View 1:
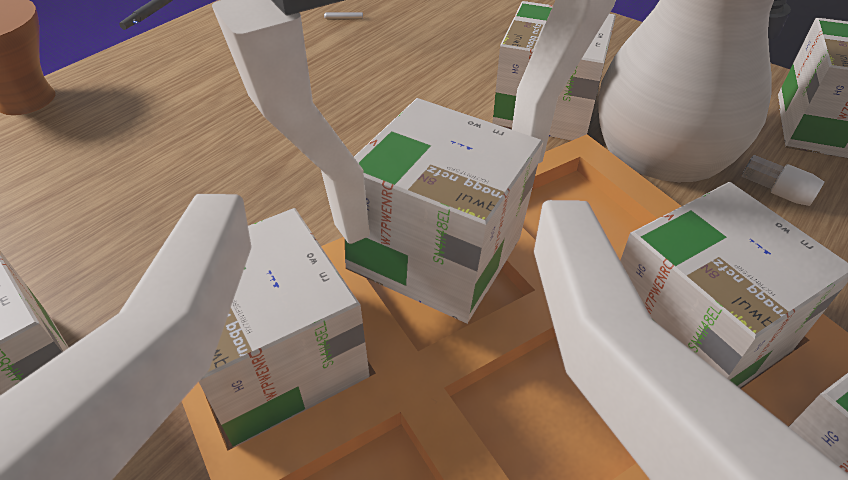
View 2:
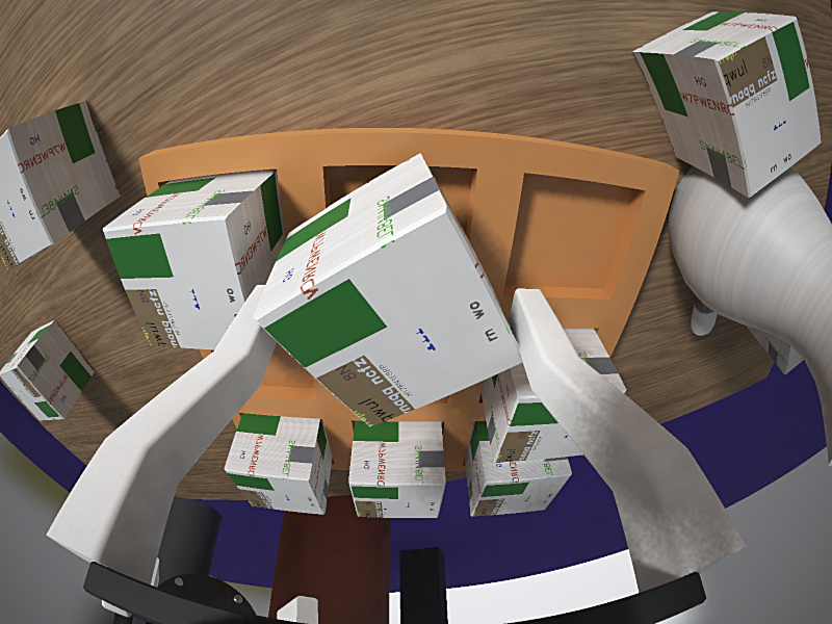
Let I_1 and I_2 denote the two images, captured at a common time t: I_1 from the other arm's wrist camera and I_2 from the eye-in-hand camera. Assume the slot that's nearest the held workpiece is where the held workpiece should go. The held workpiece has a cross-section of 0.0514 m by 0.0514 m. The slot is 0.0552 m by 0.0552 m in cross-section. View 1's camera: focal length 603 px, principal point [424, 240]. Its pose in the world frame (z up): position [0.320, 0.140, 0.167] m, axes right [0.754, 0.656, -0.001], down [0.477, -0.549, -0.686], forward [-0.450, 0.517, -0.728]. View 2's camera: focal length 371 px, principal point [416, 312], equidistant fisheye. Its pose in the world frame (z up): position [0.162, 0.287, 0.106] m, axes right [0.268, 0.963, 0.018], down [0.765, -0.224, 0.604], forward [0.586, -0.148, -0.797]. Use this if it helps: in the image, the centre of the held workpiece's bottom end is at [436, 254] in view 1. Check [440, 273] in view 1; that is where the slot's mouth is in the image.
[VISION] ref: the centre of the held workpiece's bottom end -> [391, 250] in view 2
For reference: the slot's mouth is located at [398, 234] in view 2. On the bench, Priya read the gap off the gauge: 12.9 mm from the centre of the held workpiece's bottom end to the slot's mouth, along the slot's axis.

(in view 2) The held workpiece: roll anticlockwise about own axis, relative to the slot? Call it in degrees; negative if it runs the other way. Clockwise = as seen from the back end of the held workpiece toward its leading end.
31
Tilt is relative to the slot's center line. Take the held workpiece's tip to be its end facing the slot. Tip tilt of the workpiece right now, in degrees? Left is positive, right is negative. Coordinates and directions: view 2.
+4°
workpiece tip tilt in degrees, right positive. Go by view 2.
-4
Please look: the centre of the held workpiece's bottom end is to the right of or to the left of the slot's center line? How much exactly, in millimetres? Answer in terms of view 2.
left, 2.5 mm
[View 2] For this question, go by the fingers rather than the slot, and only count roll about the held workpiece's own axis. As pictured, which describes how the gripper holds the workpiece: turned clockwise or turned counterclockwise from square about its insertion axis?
It's held turned counterclockwise from square.
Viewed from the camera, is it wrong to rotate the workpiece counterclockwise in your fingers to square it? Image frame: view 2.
Yes
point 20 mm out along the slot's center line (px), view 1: [441, 239]
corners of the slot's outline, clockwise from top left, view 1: [350, 256], [458, 209], [535, 290], [418, 351]
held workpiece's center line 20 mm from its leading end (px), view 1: [440, 216]
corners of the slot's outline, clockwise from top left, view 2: [322, 166], [477, 168], [462, 295], [333, 293]
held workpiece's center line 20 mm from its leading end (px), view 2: [393, 280]
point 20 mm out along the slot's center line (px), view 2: [397, 260]
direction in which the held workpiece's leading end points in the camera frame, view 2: [-0.10, -0.60, 0.79]
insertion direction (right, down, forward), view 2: [-0.02, -0.60, 0.80]
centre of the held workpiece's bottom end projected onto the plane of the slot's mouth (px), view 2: [392, 234]
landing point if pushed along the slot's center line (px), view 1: [435, 275]
